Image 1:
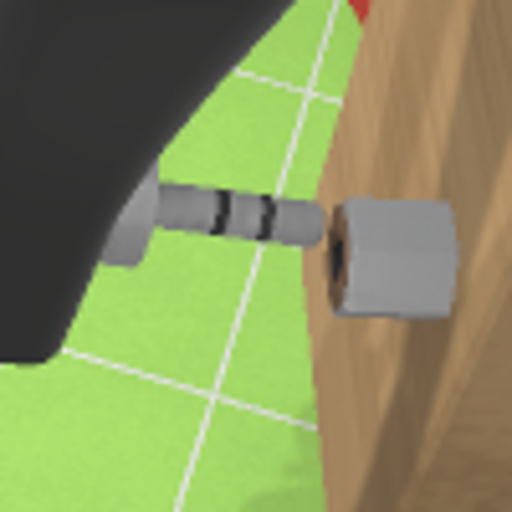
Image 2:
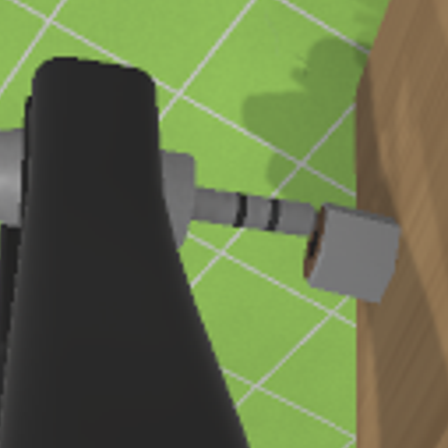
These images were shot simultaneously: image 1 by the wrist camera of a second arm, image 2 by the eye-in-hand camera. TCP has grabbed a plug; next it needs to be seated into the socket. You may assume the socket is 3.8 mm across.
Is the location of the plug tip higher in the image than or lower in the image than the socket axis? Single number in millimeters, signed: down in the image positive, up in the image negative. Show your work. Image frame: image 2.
Tip at (313, 220), socket at (314, 242)
Gap along the axis ≈ 1.0 mm
Pushed straight in, it lands at (322, 223)
Its miss has a component of 21.1 px up in the image
Scale that way ≈ 9.58 px/mm
Offset = 21.1 / 9.58 = 2.2 mm
=> -2.2
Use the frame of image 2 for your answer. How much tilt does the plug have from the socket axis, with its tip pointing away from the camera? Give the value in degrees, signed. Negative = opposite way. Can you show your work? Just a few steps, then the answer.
If it were straight, the plug would be seen about 80° from end-on
It's seen about 73° from end-on
Its rear end leans 80 - 73 = 7° toward the camera, so its tip points away from the camera
=> 7
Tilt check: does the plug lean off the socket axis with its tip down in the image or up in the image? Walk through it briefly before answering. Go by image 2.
Tip at (313, 220)
30 mm back along its center line: (29, 178)
If it were straight, that would be at (34, 151)
The difference has a component of 27.6 px down in the image
At about 9.87 px/mm, that's 27.6 / 9.87 = 2.8 mm
Its rear end leans asin(2.8 / 30) = 5° that way, so its tip points up in the image
=> Up
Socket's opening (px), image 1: (337, 257)
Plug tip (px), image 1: (320, 226)
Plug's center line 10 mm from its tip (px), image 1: (193, 209)
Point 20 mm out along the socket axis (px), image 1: (70, 248)
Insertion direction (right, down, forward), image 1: [1.00, 0.03, 0.02]
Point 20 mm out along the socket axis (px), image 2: (131, 197)
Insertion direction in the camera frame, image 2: [0.97, 0.24, 0.00]
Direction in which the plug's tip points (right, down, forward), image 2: [0.98, 0.15, 0.12]
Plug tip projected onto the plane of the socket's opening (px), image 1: (334, 226)
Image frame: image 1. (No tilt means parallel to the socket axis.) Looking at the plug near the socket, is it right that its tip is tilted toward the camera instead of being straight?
No
